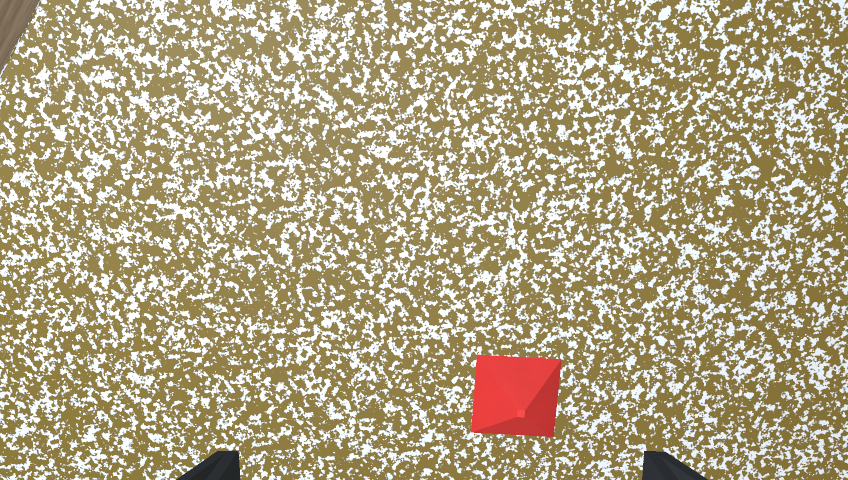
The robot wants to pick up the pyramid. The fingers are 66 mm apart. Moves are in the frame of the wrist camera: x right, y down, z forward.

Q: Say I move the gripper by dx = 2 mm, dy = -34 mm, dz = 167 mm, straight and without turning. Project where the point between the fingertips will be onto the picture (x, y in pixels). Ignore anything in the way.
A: (434, 246)

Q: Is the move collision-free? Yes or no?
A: No
